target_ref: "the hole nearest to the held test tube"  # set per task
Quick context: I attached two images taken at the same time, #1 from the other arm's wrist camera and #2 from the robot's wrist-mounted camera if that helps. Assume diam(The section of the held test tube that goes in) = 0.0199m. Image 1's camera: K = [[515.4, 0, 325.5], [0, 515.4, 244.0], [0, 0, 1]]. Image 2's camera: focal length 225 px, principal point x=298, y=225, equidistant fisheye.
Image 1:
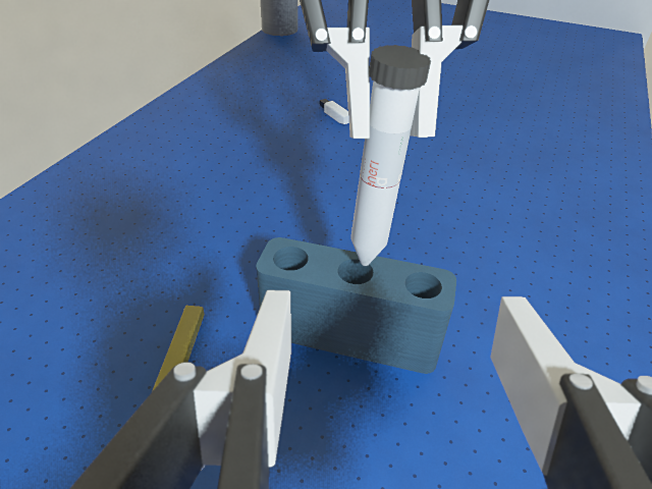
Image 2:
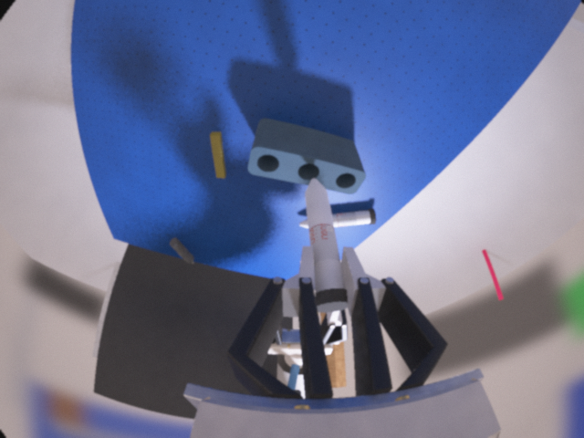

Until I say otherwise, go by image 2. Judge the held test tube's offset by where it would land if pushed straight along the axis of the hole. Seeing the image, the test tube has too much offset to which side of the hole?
The right
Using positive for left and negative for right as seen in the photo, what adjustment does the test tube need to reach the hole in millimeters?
+4.2 mm
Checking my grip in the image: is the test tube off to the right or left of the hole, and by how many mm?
Right, 4.2 mm
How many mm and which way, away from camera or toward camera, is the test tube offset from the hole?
2.8 mm away from the camera.
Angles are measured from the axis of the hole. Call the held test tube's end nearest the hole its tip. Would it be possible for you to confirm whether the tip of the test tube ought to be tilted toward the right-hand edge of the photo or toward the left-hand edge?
It ought to be tilted toward the right-hand edge.
